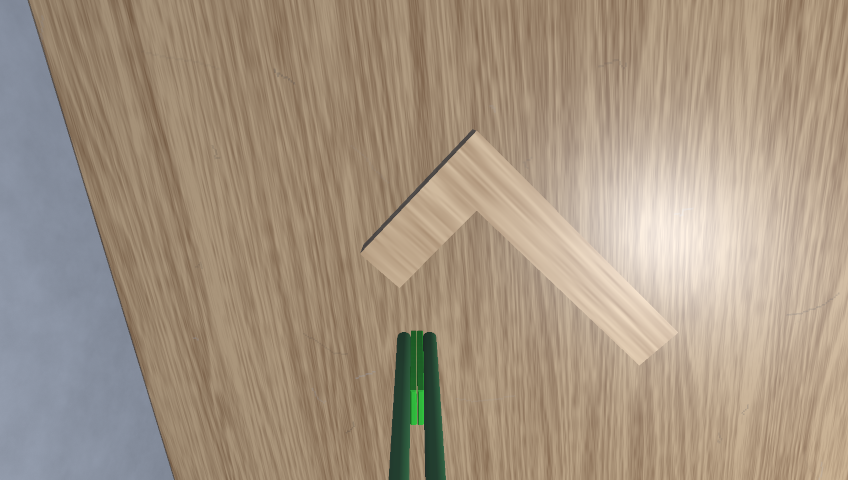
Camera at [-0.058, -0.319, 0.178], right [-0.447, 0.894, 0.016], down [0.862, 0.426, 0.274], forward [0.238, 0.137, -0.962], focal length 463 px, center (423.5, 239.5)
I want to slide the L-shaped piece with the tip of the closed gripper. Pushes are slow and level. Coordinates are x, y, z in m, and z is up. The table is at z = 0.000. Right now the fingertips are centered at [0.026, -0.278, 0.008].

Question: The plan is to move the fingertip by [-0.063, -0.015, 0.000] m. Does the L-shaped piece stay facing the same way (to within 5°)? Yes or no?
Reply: No

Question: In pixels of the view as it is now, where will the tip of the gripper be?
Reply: [456, 192]

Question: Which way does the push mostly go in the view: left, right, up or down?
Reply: up

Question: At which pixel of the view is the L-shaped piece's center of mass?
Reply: [521, 245]

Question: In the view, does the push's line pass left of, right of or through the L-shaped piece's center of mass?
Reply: Left of it

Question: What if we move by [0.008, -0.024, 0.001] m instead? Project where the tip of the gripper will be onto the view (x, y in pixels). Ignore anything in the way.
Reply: [353, 339]
